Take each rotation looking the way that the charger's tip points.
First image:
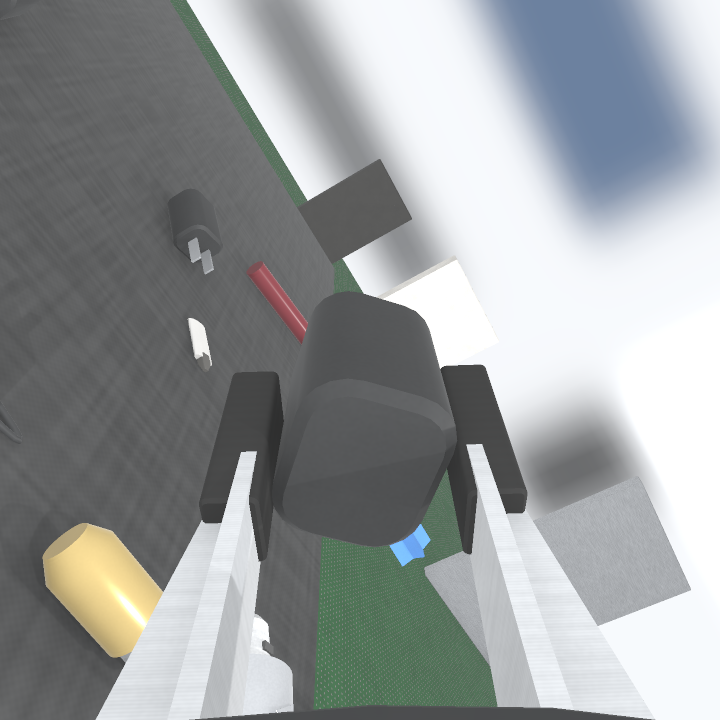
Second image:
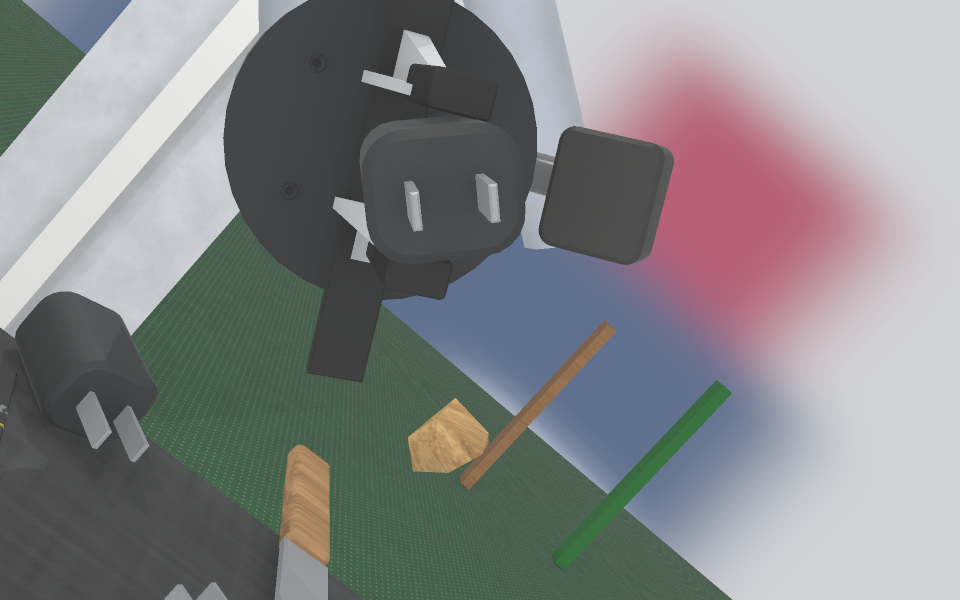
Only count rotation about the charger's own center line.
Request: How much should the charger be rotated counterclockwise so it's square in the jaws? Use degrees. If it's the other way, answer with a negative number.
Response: +20
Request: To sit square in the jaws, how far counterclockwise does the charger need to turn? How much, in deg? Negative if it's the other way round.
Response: +20
